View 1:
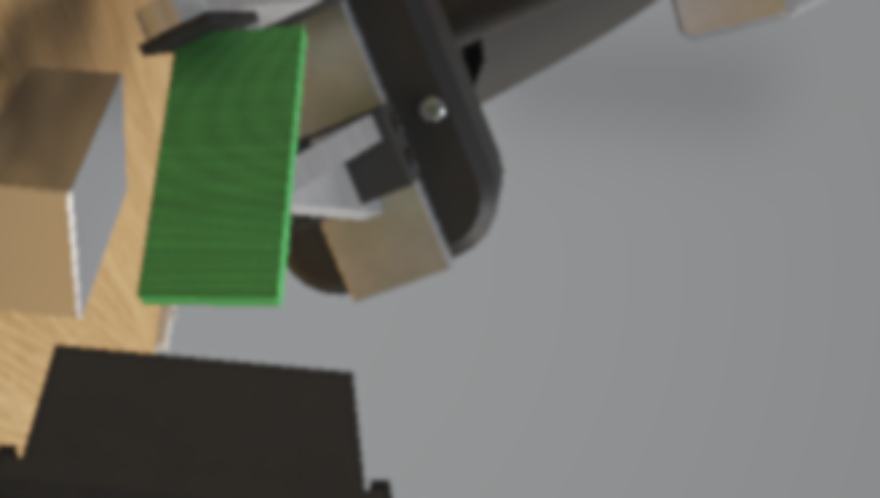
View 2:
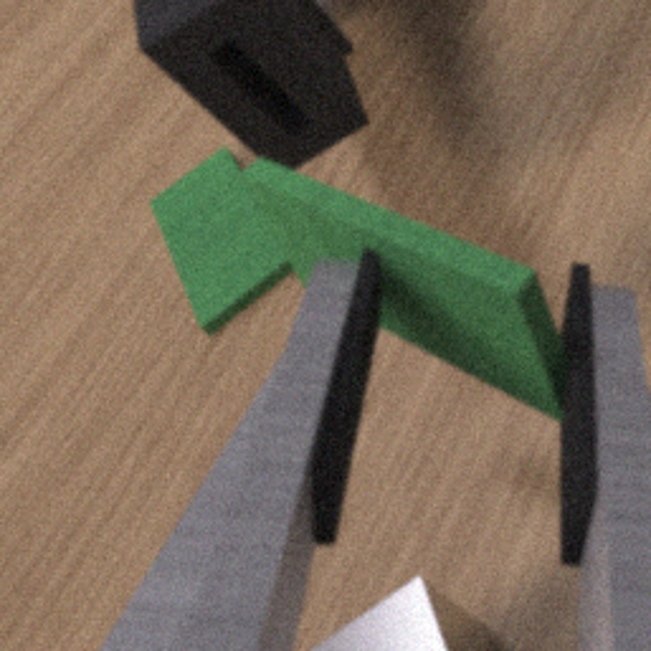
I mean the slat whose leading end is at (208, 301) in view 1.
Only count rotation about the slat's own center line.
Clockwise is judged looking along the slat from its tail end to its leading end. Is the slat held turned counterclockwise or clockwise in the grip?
counterclockwise
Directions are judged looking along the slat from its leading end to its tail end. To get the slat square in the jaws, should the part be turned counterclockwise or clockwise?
counterclockwise
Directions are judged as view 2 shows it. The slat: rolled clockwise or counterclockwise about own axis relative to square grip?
counterclockwise
